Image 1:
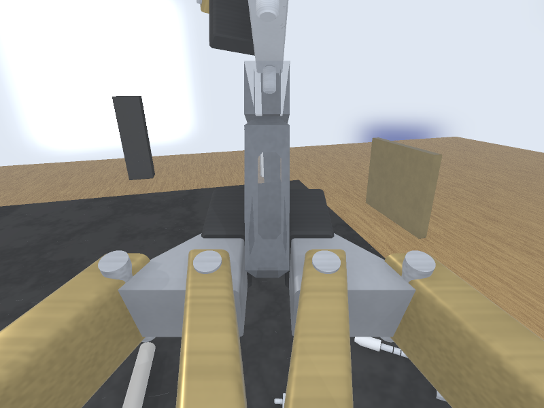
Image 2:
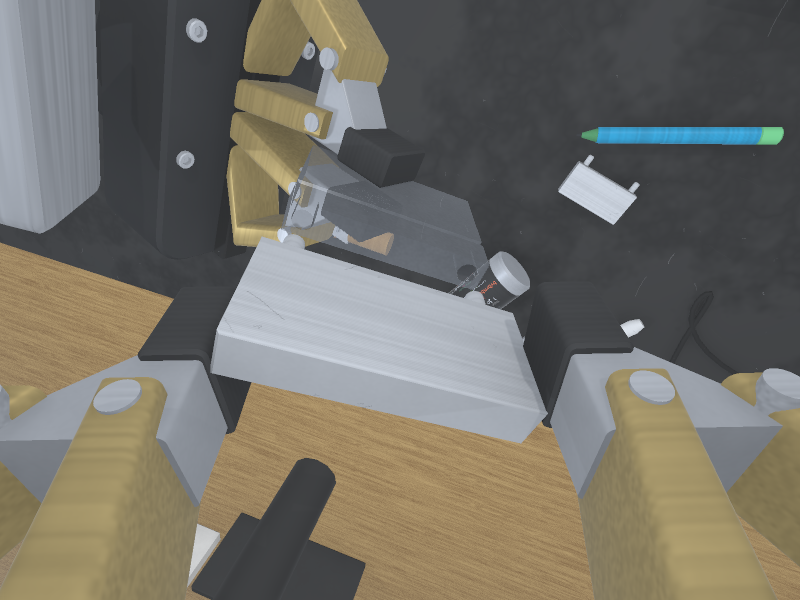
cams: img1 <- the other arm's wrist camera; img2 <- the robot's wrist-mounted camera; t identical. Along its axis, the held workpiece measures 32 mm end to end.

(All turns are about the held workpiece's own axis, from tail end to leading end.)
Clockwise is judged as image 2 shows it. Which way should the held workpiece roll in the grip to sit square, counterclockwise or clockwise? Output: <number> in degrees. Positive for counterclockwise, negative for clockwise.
+21
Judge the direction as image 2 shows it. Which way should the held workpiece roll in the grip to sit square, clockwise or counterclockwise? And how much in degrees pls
counterclockwise, 21°
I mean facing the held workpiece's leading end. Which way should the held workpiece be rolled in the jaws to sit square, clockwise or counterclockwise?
clockwise
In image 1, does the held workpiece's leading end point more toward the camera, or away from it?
toward
